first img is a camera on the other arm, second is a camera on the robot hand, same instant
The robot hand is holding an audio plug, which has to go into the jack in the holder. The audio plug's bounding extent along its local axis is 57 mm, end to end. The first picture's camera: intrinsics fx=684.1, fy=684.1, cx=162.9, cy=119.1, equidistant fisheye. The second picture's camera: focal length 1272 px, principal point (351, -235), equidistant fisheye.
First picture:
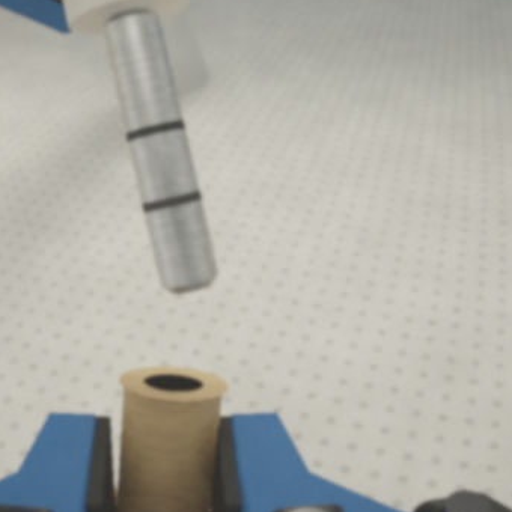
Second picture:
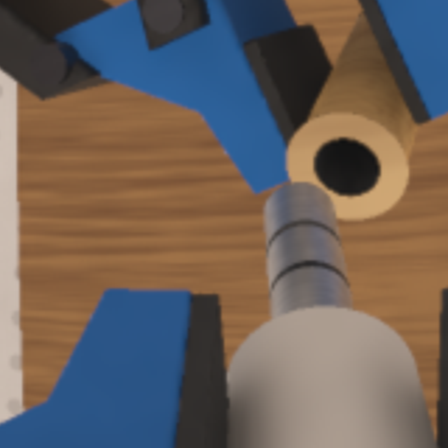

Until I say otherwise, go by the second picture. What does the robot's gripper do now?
Swing the audio plug's rear end 12.7 degrees left and 11.7 degrees to the far side, pivoting on its tip. Move the audio plug 2.6 mm right and 0.9 mm to the far side. Then guide it straight in.
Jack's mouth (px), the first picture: (173, 383)
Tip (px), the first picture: (192, 288)
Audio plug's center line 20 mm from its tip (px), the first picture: (149, 104)
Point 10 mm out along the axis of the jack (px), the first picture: (180, 296)
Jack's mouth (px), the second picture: (346, 167)
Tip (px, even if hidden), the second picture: (299, 209)
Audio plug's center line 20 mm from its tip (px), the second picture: (312, 317)
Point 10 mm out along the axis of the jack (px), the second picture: (326, 219)
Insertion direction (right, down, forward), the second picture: [0.19, -0.20, 0.96]
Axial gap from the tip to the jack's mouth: 11.4 mm
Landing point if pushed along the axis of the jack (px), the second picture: (325, 150)
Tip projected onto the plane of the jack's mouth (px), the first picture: (183, 390)
